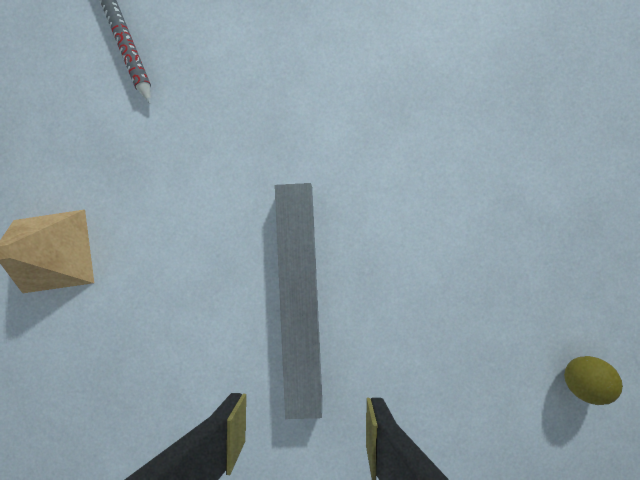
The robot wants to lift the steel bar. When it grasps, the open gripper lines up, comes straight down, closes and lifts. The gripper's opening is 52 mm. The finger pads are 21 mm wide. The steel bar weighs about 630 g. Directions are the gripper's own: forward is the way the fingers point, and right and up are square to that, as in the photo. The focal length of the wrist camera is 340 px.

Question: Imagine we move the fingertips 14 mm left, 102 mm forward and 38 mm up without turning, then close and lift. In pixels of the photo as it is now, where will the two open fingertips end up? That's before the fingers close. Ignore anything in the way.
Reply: (263, 296) and (334, 297)

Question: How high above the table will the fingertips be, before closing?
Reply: 6 mm

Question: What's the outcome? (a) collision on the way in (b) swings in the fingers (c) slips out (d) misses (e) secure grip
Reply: e

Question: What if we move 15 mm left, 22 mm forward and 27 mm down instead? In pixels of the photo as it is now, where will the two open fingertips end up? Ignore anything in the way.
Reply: (226, 449) and (330, 453)

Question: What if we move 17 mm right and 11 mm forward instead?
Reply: (288, 406) and (400, 410)

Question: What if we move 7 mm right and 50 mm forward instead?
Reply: (280, 374) and (370, 377)

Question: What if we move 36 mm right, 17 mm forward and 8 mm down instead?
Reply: (329, 418) and (438, 422)

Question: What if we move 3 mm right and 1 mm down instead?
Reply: (252, 419) and (372, 424)

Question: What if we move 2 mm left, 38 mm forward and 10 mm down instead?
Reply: (258, 400) and (354, 403)

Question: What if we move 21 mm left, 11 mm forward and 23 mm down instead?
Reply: (206, 452) and (316, 457)

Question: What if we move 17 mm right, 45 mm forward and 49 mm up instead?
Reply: (296, 291) and (388, 293)
